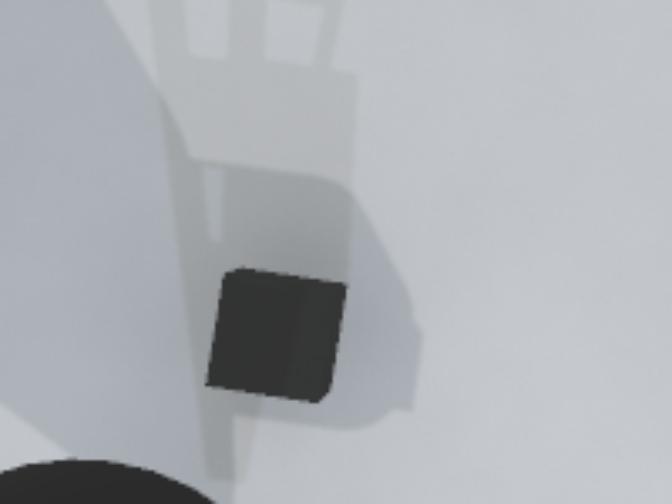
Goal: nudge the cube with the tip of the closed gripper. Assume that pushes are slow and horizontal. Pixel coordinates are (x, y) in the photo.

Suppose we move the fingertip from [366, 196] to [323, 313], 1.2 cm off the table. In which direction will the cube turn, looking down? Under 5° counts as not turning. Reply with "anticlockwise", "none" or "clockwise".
clockwise
